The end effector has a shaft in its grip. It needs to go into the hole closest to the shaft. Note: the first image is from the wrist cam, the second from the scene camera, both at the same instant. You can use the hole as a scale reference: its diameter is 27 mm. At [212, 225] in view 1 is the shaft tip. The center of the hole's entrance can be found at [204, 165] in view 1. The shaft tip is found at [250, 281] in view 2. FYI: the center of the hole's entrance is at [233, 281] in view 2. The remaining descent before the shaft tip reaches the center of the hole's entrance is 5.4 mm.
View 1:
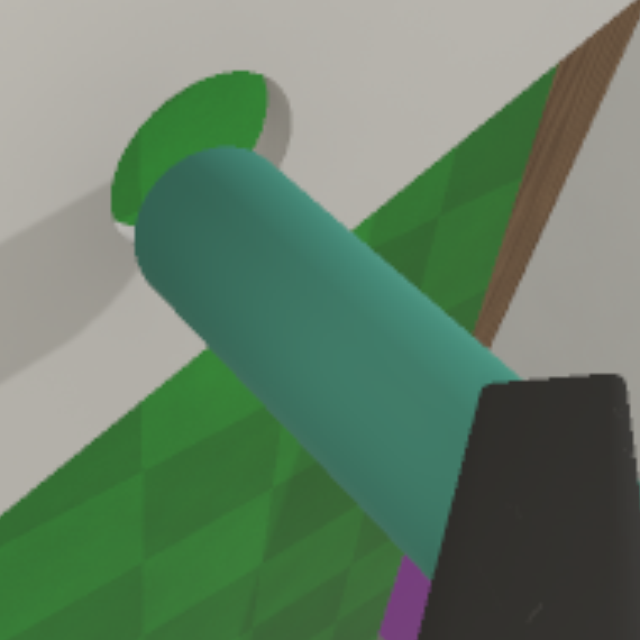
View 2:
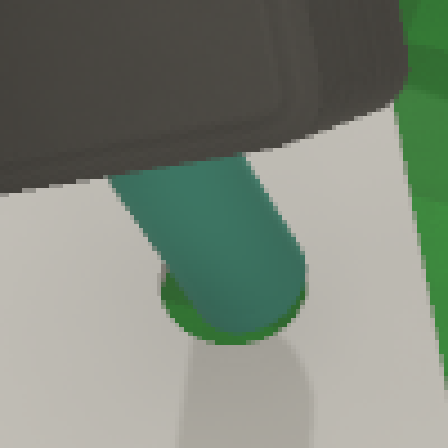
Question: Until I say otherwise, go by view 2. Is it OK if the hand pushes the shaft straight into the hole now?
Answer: Not yet. Swing the shaft's back end 18° right, pivoting on its tip. Move the shaft 3.1 mm left and 4.0 mm to the far side. Then slide it straight in.

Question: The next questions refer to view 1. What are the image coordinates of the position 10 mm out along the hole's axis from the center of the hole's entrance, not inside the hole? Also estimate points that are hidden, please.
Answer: [254, 217]

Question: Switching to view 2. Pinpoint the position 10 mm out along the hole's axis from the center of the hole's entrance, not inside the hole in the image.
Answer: [231, 248]

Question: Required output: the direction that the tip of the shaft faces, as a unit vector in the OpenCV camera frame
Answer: [0.34, 0.66, 0.67]

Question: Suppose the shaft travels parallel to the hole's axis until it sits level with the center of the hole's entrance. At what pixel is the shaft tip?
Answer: [251, 299]

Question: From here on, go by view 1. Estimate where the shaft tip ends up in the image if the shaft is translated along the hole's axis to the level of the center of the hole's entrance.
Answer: [185, 197]
